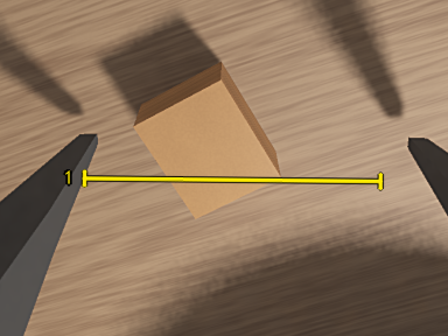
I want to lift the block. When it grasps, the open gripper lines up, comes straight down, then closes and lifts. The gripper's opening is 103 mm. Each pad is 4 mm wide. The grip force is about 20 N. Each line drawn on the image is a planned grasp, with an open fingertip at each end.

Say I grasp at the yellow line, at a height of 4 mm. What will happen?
It slips out as the fingers close.
